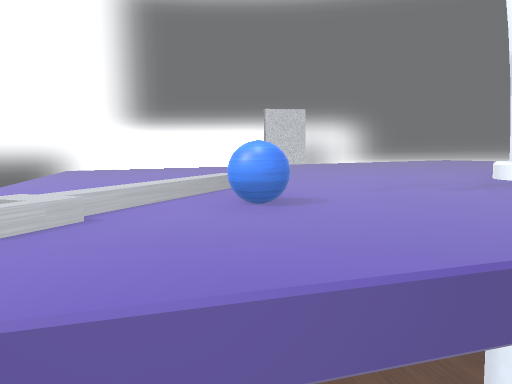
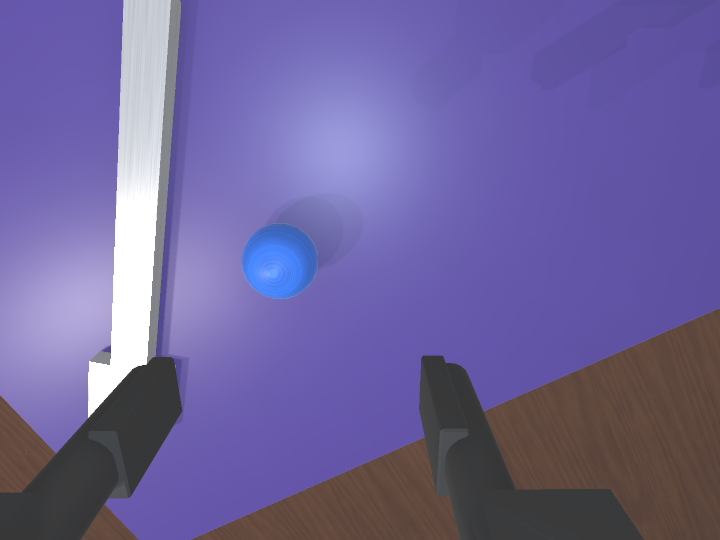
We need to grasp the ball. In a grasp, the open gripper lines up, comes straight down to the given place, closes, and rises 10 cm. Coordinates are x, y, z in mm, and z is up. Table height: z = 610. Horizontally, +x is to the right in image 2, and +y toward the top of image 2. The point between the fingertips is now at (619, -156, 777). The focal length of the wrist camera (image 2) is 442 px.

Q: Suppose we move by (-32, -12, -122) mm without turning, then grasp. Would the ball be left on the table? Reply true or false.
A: true
